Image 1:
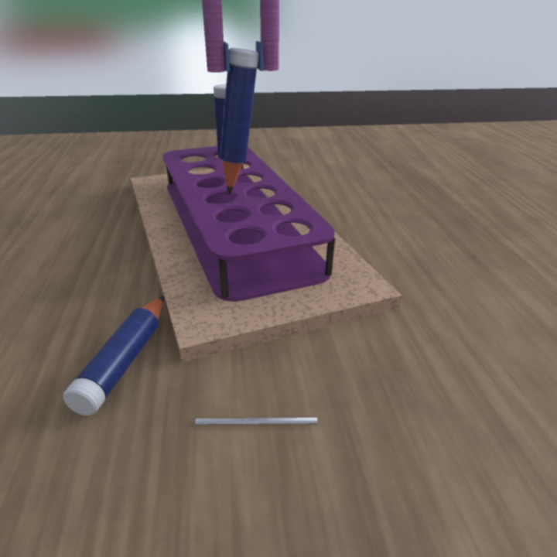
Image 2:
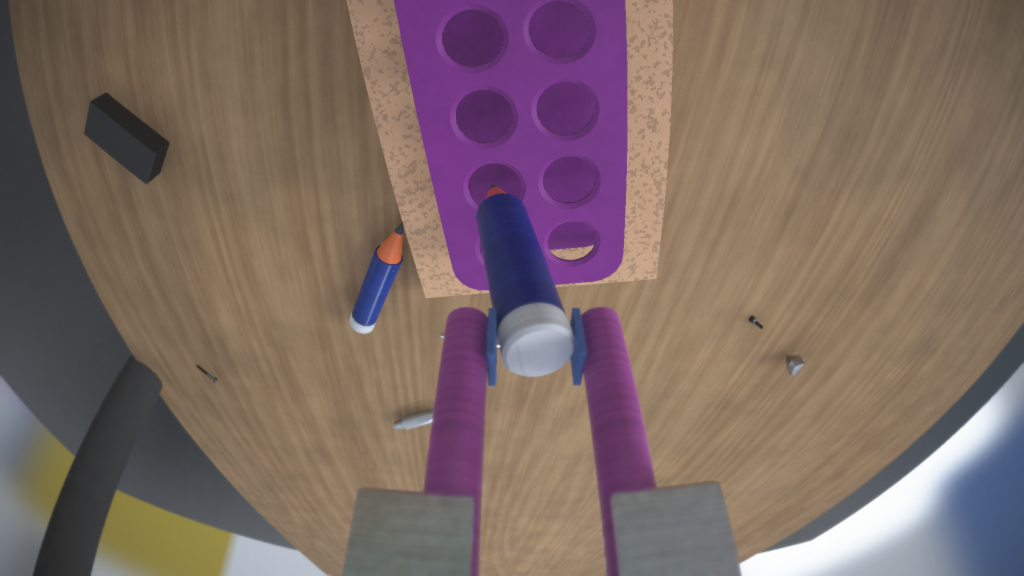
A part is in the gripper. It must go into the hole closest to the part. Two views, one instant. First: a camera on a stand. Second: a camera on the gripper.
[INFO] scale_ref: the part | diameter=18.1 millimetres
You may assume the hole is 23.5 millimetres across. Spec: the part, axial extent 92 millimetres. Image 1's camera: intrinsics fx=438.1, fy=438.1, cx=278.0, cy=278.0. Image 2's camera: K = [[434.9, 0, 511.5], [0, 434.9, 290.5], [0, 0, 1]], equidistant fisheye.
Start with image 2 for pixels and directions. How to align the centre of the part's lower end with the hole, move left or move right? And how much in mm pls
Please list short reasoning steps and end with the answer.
Leading end at x=493, y=186, hole at x=494, y=189
Gap along the axis ≈ 12.1 mm
Pushed straight in, it lands at x=494, y=173
Its miss has a component of 1.5 px left
Scale that way ≈ 2.31 px/mm
Offset = 1.5 / 2.31 = 0.6 mm
So: right, 0.6 mm
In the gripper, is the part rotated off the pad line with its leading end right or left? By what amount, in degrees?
left, 9°
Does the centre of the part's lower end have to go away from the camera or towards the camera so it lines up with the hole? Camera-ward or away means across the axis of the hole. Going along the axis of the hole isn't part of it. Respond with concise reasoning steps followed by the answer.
Image 2: leading end at x=493, y=186, hole at x=494, y=189
Image 1: leading end at x=229, y=193, hole at x=232, y=213
Let g be the gap along the axis, d the offset away from image 2's camera, and s the offset to the right in image 2
s ≈ -0.6 mm
In image 2 it looks -0.9 mm out along the axis: 0.46 g + 0.89 d = -0.9
In image 1 it looks 14.1 mm out along the axis: 0.9 g - 0.42 d + 0.02 s = 14.1
Solving: g = 12.3 mm, d = -7.3 mm
So: away
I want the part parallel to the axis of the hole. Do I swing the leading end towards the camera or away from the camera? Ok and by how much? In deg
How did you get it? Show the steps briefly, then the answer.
Leading end at x=493, y=186
50 mm back along its center line: x=512, y=255
If it were straight, that would be at x=487, y=260
The difference has a component of 5.5 px towards the camera
At about 2.6 px/mm, that's 5.5 / 2.6 = 2.1 mm
Its back end leans asin(2.1 / 50) = 2° that way, so its leading end points away from the camera
So: towards, 2°
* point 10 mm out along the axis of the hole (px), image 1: x=231, y=200
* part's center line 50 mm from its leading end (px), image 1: x=236, y=121
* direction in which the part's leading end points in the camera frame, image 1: [-0.15, 0.86, 0.49]
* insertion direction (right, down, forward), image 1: [-0.01, 0.83, 0.55]
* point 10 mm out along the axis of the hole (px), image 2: x=493, y=199
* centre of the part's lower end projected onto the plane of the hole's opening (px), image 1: x=230, y=209
